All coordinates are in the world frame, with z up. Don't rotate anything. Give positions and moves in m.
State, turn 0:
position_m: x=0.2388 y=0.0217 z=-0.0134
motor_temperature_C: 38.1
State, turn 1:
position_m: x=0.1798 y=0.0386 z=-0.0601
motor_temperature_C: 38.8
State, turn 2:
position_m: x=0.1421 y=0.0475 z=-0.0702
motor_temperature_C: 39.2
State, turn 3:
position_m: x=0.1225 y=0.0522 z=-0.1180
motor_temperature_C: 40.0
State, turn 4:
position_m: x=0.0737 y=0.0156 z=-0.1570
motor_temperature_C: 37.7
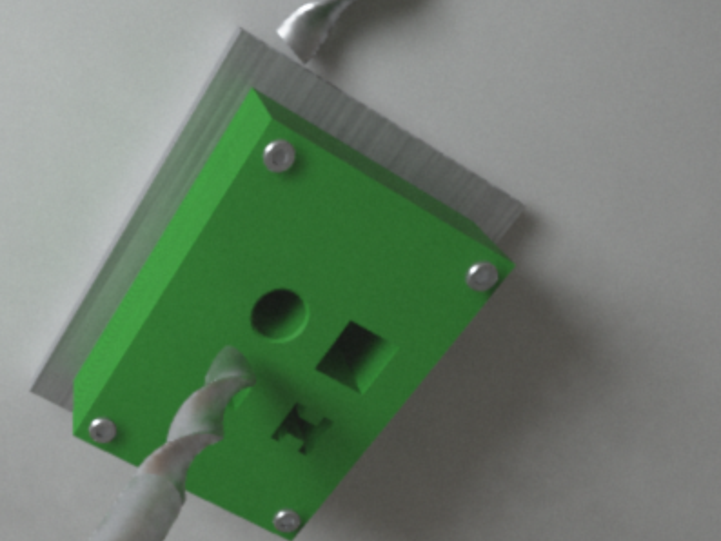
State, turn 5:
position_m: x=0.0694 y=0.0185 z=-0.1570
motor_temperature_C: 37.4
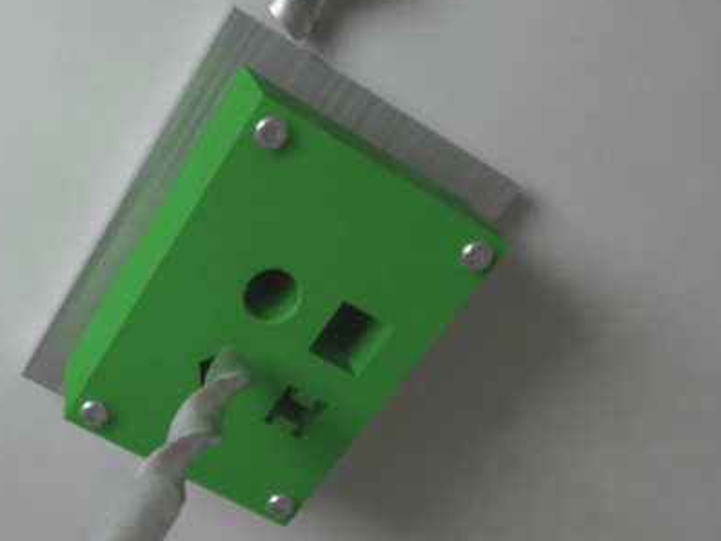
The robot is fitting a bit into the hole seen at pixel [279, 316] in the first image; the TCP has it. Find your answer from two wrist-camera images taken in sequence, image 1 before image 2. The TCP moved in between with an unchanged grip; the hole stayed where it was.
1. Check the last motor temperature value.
37.4 C
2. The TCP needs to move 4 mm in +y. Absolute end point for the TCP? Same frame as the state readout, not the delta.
x=0.0694 y=0.0225 z=-0.1570
